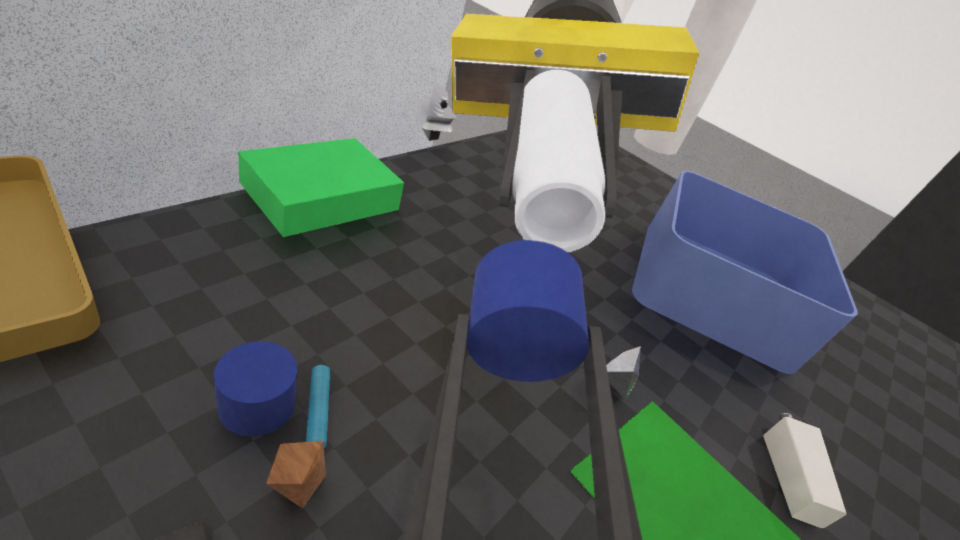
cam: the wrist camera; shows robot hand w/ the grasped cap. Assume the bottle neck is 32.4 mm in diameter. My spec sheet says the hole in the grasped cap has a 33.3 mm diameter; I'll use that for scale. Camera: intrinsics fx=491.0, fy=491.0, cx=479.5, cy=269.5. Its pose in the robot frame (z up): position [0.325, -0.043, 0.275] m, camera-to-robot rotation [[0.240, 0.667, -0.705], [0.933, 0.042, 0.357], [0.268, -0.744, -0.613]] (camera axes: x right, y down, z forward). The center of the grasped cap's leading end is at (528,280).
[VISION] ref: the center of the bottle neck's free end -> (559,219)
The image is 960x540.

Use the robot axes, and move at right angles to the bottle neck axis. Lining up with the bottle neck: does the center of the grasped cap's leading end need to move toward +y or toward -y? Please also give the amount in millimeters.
+y, 6.6 mm
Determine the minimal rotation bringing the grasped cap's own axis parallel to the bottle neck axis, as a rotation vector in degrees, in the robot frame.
[-1, -2, -2]
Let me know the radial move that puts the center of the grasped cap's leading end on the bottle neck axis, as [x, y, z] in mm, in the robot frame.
[3.0, 6.6, 12.4]
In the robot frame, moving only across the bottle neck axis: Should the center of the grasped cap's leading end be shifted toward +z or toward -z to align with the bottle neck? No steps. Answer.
+z
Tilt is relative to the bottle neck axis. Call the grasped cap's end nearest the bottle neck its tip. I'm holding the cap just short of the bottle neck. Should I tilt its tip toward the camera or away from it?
Away from the camera.
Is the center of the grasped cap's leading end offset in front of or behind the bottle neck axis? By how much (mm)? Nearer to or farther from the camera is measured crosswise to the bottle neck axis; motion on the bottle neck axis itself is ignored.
behind, 9.1 mm
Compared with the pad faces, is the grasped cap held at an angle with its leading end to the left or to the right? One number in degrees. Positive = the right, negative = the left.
0.0
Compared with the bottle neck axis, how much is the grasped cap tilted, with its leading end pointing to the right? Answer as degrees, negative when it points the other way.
-0.8
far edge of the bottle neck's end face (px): (558,252)
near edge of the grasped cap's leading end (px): (526,239)
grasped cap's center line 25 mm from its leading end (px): (527,337)
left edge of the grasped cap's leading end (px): (475,280)
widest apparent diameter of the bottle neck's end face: 87 px
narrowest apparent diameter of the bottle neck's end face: 70 px
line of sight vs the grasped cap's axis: 44.8°
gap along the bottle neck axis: 22.8 mm
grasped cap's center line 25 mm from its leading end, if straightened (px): (526,335)
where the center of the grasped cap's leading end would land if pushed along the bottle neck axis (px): (529,239)
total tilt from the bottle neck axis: 2.8°
